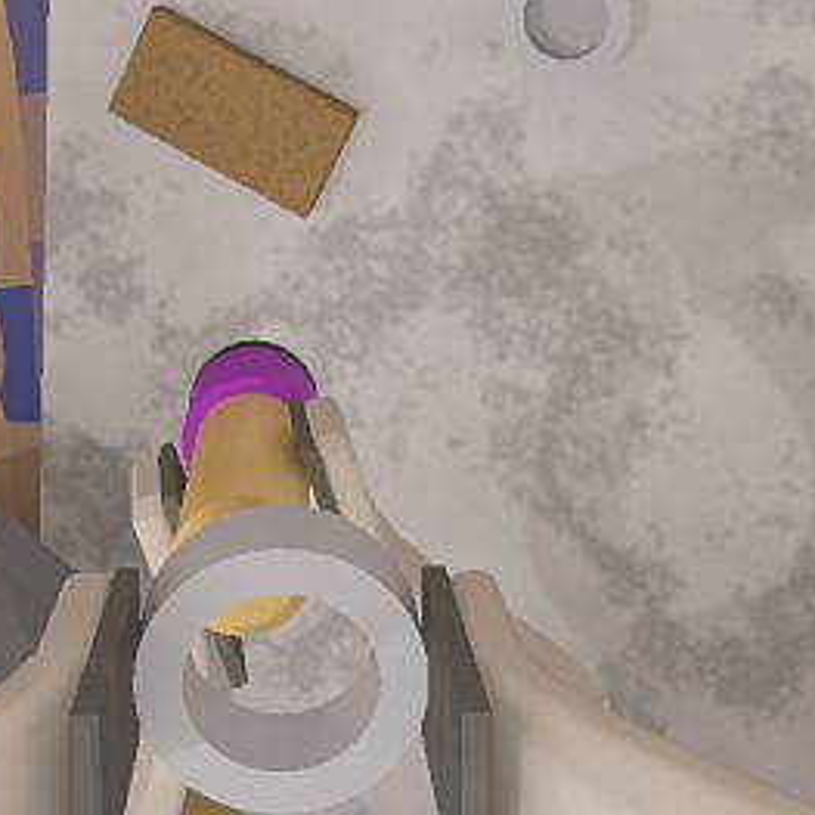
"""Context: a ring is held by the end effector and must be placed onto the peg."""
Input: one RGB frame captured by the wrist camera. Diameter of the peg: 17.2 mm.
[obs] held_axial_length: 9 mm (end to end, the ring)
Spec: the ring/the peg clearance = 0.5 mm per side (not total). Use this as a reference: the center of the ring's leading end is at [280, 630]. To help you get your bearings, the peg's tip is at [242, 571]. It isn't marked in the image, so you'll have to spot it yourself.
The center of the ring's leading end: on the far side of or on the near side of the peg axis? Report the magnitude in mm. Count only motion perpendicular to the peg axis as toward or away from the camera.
Near side, 5 mm
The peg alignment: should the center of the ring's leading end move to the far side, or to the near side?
Far side
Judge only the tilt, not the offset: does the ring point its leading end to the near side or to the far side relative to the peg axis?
Near side
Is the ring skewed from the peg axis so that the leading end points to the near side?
Yes
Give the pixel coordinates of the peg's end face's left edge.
[186, 570]
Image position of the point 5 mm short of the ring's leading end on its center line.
[281, 660]
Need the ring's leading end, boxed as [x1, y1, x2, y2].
[142, 503, 417, 752]
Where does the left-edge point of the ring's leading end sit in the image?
[142, 627]
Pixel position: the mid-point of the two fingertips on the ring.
[281, 649]
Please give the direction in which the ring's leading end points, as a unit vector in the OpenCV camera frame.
[-0.02, -0.20, 0.98]
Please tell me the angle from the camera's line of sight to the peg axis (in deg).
21 degrees
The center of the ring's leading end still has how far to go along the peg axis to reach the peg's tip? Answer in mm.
28 mm
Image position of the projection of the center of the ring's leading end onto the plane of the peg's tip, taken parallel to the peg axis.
[280, 531]
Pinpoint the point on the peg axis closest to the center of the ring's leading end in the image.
[234, 679]
